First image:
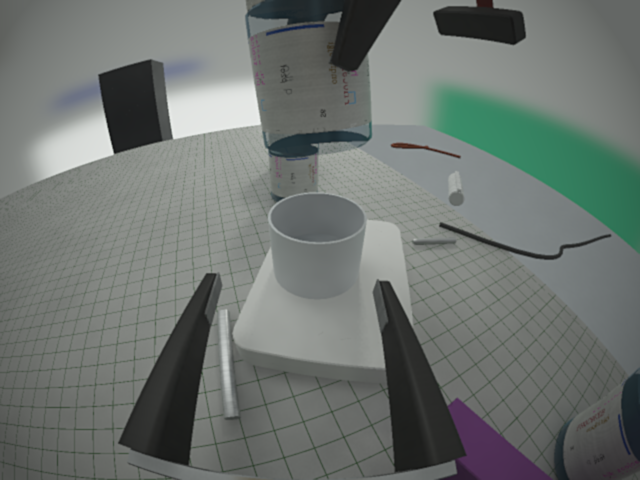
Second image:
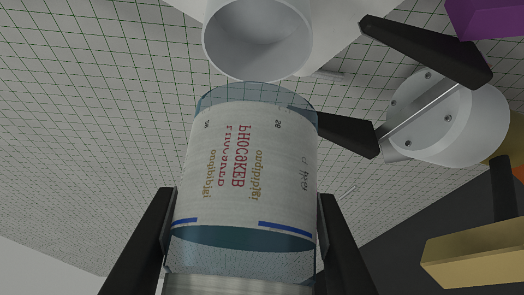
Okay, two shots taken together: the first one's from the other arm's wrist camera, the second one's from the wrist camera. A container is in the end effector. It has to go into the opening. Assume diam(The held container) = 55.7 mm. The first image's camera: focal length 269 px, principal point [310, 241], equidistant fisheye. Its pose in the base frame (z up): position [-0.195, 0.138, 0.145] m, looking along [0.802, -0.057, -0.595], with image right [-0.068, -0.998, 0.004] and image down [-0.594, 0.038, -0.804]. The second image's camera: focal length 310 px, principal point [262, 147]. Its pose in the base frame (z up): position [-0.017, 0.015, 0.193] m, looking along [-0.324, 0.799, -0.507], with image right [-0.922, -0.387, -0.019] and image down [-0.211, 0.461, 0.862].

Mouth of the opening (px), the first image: [317, 214]
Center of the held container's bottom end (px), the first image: [318, 140]
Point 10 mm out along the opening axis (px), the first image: [317, 199]
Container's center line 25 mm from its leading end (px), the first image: [313, 93]
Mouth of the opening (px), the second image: [257, 46]
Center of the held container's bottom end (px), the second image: [257, 116]
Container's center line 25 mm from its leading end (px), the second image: [251, 165]
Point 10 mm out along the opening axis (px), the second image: [256, 59]
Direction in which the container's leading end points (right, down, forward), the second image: [0.09, -0.90, 0.43]
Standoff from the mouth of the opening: 4.6 cm
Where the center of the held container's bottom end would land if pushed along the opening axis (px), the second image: [259, 47]
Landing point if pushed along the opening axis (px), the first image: [317, 215]

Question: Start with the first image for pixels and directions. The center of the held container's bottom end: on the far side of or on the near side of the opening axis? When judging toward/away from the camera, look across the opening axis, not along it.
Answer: Near side

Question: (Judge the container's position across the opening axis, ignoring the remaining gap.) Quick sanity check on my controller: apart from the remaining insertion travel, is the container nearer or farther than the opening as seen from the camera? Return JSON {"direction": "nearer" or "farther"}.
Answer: {"direction": "nearer"}

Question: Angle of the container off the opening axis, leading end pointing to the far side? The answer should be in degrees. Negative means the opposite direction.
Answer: -1

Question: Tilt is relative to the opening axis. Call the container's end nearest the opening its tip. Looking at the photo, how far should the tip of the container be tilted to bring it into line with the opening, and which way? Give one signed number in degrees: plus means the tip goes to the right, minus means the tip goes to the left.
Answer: -6°

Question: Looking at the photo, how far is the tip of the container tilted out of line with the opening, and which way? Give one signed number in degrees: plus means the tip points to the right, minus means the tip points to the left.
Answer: 6°

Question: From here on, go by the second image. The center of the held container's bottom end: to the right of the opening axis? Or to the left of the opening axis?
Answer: Right

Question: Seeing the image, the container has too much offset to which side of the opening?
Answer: The right

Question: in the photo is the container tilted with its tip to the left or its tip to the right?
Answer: right
